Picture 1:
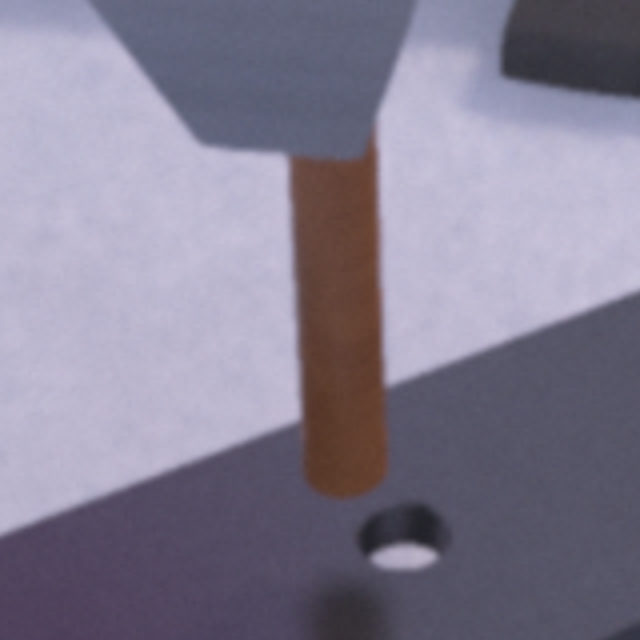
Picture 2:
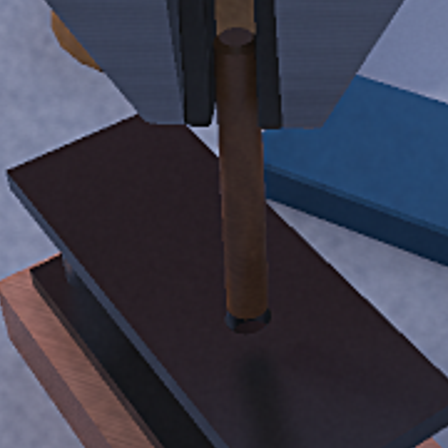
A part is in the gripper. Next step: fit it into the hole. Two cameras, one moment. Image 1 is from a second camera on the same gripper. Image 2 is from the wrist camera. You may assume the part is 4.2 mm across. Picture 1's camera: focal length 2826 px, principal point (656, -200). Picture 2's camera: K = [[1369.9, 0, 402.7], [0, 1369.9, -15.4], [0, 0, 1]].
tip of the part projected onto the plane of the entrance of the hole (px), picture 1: (347, 538)
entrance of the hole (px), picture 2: (248, 317)
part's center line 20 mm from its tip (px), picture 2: (241, 156)
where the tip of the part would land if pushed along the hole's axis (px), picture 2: (251, 336)
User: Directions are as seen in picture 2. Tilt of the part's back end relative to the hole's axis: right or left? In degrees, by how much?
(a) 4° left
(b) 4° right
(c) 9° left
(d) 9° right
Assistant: b
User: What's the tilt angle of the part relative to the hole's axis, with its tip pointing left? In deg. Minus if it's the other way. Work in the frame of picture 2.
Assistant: +4
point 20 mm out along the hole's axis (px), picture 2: (229, 170)
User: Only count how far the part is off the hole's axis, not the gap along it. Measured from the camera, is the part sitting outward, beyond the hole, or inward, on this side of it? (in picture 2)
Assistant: Inward
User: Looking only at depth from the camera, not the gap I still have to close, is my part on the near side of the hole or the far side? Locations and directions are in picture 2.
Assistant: It's on the near side.
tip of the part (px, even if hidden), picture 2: (247, 308)
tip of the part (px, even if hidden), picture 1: (345, 476)
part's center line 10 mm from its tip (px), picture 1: (339, 325)
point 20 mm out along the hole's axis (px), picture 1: (399, 213)
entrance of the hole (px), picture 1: (403, 534)
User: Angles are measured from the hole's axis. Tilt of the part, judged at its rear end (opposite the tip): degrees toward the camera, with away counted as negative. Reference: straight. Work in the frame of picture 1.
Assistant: 4°
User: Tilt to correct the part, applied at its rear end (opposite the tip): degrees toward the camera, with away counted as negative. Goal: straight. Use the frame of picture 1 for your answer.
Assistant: -4°
